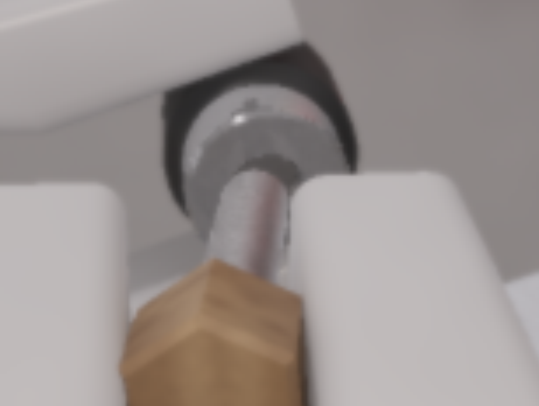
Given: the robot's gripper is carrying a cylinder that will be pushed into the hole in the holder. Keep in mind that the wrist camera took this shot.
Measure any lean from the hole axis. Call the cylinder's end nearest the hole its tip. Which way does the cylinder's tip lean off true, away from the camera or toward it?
Away
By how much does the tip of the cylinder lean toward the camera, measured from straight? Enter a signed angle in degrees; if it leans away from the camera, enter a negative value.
-2°
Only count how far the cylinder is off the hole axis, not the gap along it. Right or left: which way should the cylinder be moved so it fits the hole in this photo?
right
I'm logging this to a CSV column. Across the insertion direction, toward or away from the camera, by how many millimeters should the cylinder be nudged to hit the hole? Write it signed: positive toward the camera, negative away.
-3
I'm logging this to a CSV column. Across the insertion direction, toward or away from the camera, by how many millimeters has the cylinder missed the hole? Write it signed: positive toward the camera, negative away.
3
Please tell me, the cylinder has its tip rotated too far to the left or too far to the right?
Too far to the right.
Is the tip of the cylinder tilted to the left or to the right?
The tip is tilted to the right.
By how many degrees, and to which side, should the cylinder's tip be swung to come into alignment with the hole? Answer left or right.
6 degrees, left
